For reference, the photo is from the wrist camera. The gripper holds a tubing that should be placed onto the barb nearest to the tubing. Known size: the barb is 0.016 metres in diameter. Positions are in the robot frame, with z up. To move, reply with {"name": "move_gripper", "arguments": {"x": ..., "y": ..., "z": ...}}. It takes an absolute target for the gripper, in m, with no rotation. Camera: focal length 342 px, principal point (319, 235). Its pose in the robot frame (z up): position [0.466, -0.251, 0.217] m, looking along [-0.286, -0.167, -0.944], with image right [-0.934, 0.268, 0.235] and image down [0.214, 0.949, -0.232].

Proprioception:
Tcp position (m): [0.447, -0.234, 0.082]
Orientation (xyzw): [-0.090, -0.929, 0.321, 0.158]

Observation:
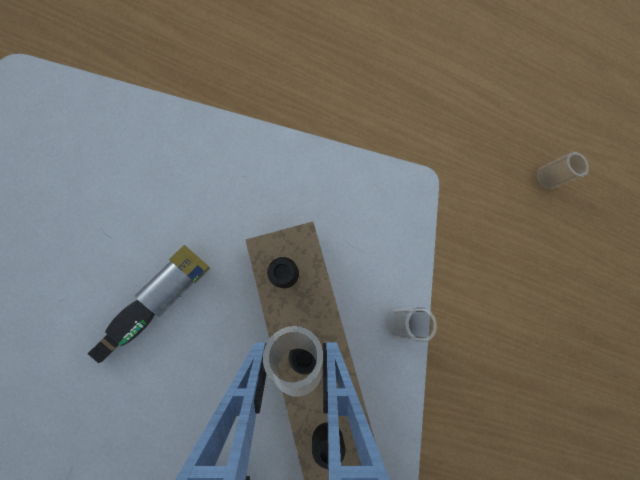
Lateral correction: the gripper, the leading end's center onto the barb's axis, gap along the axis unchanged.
{"name": "move_gripper", "arguments": {"x": 0.445, "y": -0.233, "z": 0.082}}
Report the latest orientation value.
[-0.090, -0.929, 0.321, 0.158]
